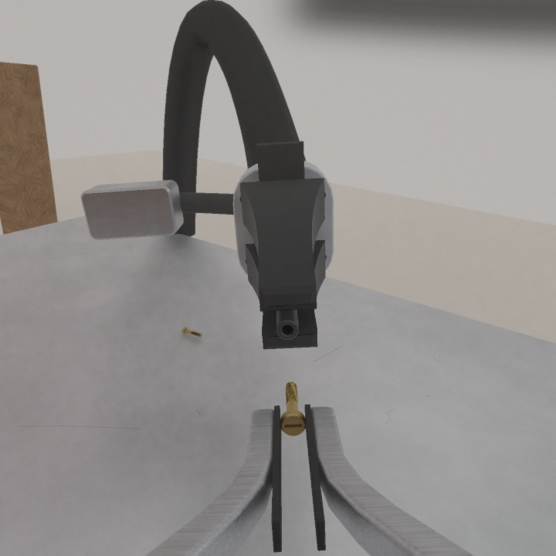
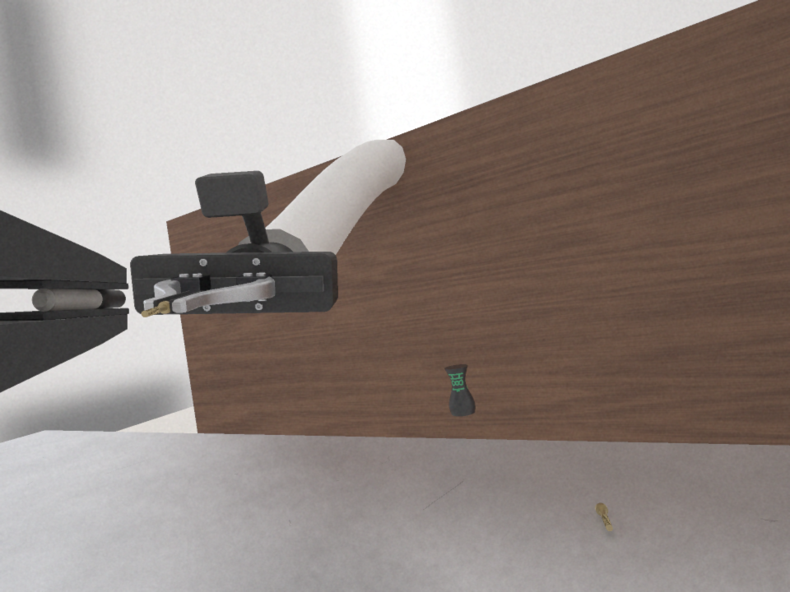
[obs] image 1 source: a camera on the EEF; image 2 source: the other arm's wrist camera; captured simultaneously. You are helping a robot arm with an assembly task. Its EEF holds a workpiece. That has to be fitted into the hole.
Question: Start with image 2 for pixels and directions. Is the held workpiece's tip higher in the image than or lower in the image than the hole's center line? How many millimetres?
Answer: Lower, 7 mm

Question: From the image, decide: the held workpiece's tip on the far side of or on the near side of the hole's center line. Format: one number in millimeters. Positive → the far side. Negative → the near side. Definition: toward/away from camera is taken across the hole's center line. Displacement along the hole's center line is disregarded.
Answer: 0

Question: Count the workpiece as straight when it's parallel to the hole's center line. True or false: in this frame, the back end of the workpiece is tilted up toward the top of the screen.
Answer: True

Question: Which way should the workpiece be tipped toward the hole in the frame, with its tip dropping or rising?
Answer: rising
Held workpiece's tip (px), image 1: [291, 386]
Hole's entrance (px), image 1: [287, 330]
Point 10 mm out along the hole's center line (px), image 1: [288, 348]
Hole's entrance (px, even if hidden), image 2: [117, 298]
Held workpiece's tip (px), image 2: [144, 314]
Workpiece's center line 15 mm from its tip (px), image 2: [163, 308]
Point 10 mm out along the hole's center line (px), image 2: [133, 298]
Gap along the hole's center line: 18 mm
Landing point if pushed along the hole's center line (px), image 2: [116, 316]
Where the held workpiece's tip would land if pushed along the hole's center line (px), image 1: [289, 349]

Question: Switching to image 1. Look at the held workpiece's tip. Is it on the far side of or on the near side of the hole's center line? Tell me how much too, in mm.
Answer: Far side, 7 mm
